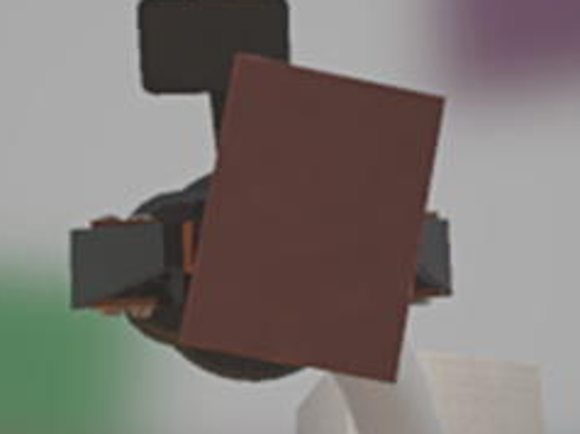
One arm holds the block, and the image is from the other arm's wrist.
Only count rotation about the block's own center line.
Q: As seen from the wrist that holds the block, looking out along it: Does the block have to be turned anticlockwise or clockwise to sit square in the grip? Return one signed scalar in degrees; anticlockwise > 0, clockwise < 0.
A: -13
